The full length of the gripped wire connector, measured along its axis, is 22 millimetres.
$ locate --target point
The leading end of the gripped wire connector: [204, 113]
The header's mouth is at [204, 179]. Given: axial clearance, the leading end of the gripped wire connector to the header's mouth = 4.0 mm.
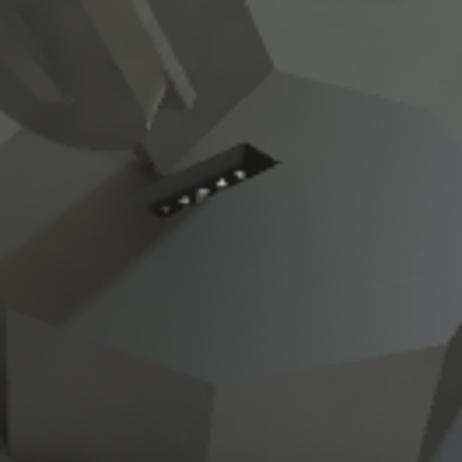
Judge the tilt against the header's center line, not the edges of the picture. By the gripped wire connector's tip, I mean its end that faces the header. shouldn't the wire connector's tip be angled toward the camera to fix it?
yes
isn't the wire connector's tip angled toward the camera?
no
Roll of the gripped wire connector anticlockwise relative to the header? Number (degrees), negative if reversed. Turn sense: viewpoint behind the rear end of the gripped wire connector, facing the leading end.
-3.0
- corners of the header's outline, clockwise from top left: [126, 195], [245, 141], [281, 163], [161, 219]
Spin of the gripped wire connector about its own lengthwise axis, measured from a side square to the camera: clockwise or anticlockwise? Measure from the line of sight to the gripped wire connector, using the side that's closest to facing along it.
anticlockwise
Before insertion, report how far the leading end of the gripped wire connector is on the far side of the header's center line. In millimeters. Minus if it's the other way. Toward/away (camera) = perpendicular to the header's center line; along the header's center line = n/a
6
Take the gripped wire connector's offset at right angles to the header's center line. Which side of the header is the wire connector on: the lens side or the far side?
the far side
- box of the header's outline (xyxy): [126, 141, 281, 219]
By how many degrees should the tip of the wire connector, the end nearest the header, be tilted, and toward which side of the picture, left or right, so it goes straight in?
20.8° to the left
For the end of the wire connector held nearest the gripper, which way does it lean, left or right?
left
